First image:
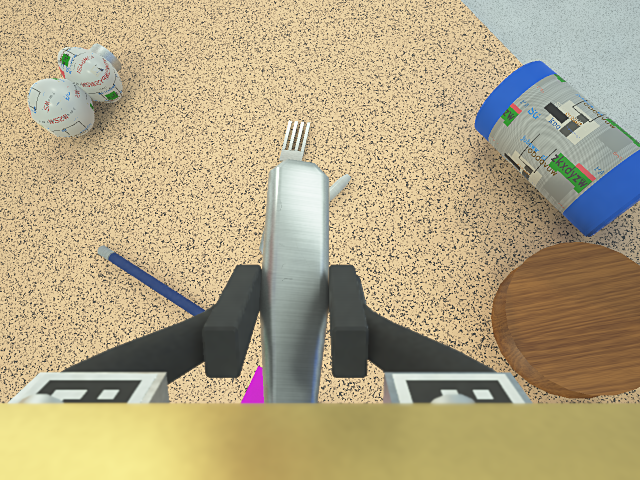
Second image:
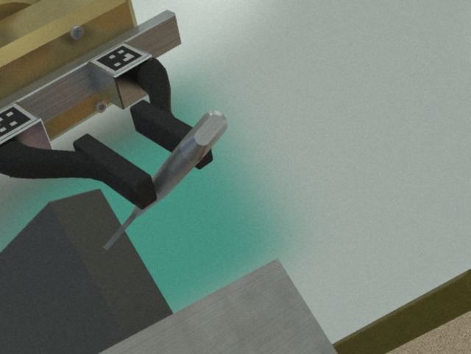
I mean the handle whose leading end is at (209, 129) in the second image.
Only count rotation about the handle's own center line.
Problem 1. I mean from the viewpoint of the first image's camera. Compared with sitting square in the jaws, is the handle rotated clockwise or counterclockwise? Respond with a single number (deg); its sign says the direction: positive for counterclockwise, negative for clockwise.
-13.9

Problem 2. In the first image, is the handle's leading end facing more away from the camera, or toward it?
Away

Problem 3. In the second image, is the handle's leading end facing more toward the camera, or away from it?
Toward

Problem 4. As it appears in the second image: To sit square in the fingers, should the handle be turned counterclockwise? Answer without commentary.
No
